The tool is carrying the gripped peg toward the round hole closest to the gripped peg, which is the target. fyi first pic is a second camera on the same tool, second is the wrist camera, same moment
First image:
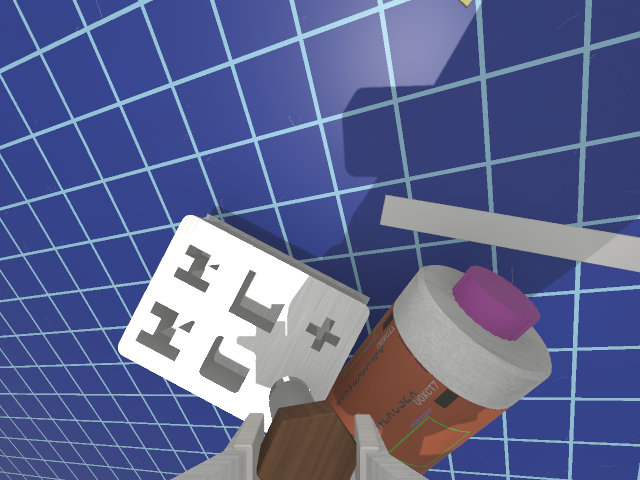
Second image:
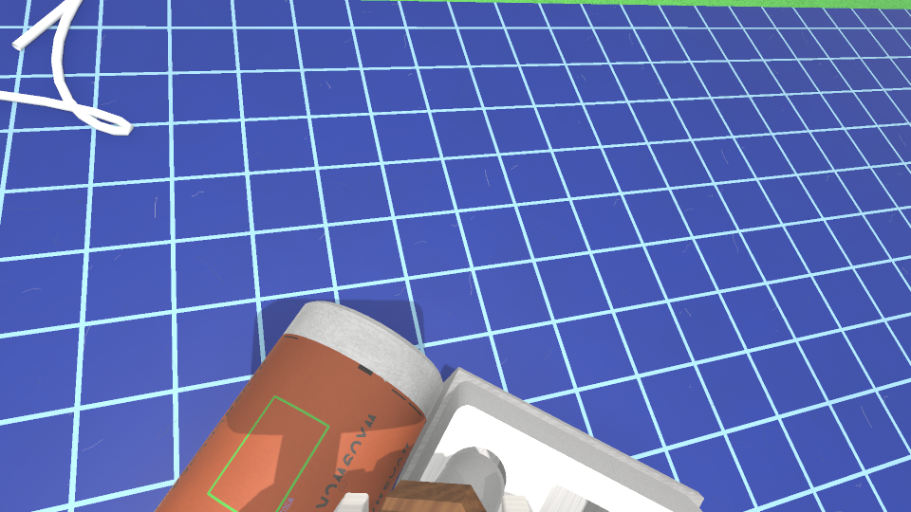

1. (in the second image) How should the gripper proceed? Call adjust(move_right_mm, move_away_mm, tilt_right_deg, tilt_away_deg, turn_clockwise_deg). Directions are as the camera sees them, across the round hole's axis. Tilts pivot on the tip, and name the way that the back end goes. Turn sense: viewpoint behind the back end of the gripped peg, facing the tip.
adjust(0.1, 0.0, 15, 2, 0)
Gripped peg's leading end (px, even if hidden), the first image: (289, 399)
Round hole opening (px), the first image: (290, 397)
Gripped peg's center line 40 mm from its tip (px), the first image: (306, 449)
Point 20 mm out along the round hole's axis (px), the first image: (284, 418)
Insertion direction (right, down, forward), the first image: [0.03, 0.01, 1.00]
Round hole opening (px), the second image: (474, 478)
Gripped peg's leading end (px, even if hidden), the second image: (474, 481)
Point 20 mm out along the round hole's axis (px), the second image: (476, 509)
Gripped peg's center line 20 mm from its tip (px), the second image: (458, 511)
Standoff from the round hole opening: 2.2 mm
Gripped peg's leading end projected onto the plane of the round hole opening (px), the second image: (474, 478)
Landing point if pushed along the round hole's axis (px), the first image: (290, 397)
